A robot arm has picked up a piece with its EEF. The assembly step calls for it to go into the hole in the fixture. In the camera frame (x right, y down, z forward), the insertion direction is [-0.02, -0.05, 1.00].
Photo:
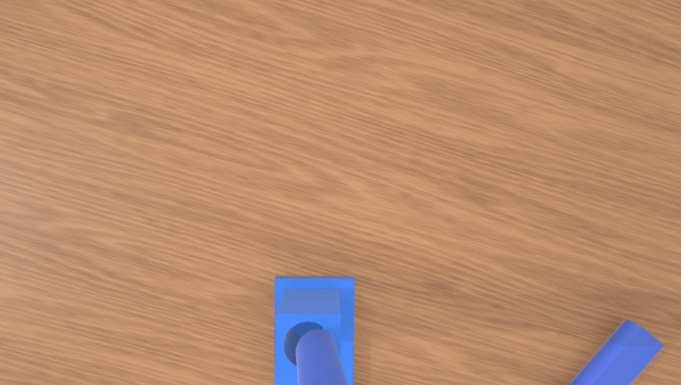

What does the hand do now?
Swing the piece's rear end 6.7° left, pivoting on its tip. Turn it 7.1° counterclockwise, as seen from its rear end. Shift the piece 0.005 m left and 0.001 m toward the camera. Then slide it straight in.
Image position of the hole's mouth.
x=307, y=345
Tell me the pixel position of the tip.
x=317, y=350
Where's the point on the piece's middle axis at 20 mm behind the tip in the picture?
x=321, y=371
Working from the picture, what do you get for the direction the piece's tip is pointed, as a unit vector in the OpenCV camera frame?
[-0.13, -0.05, 0.99]
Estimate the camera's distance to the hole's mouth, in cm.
19.9 cm
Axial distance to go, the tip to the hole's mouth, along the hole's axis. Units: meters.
0.002 m
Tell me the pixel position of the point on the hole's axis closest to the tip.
x=307, y=346
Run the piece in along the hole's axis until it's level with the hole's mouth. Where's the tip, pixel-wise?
x=317, y=348
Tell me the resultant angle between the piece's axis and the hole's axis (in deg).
6.7°
